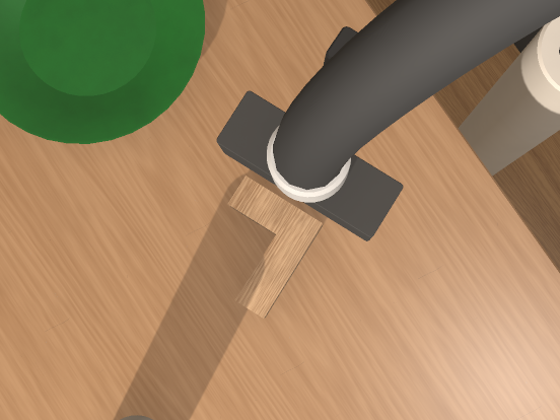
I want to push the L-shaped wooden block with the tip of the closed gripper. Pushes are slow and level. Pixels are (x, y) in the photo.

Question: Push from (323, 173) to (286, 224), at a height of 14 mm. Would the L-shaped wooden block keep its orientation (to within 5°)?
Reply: Yes.
